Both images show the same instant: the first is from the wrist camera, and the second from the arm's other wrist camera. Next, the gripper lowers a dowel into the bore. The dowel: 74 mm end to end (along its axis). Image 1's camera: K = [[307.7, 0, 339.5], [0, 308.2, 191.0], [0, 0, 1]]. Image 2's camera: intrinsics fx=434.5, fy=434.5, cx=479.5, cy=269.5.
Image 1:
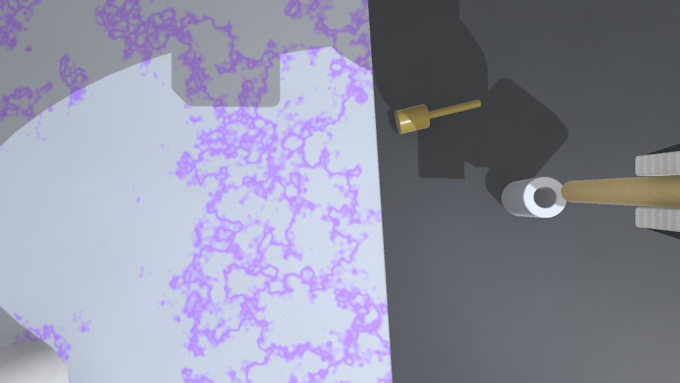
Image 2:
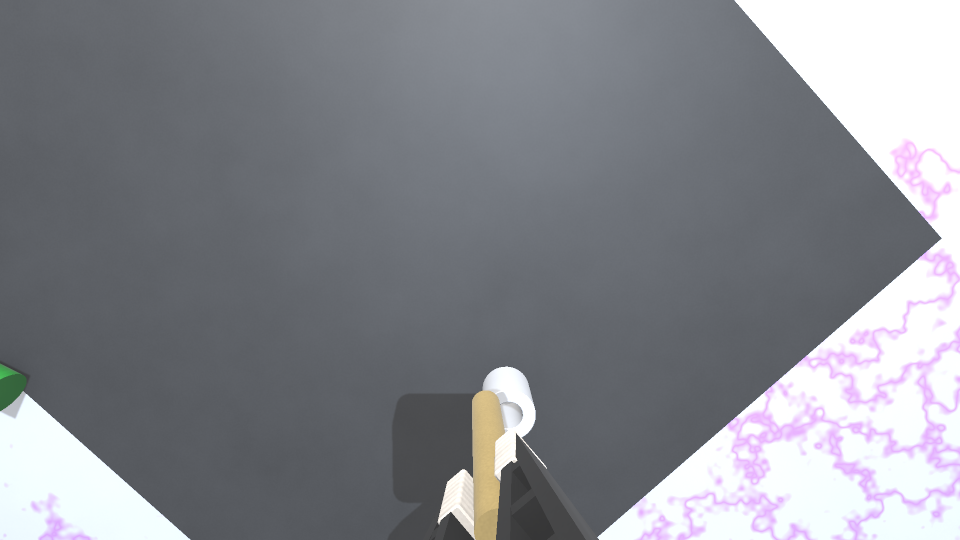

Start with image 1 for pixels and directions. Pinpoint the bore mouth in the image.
(545, 197)

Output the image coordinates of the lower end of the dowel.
(572, 191)

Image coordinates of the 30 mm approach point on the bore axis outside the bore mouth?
(583, 195)

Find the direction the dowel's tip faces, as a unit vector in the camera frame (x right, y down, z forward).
[0.11, 0.00, 0.99]

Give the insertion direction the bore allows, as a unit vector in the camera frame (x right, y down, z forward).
[0.10, 0.05, 0.99]

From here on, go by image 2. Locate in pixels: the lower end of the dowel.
(485, 403)

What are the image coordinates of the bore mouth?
(508, 415)

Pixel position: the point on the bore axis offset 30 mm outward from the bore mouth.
(513, 455)

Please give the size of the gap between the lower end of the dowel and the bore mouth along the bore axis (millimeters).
4.0 mm

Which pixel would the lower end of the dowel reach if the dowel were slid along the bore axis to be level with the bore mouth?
(485, 399)

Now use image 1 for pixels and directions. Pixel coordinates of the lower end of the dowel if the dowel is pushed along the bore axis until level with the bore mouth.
(567, 191)

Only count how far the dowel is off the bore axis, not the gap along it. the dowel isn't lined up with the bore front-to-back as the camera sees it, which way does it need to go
forward, toward the camera

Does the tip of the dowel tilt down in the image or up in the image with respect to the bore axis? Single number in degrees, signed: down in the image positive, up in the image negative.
-3
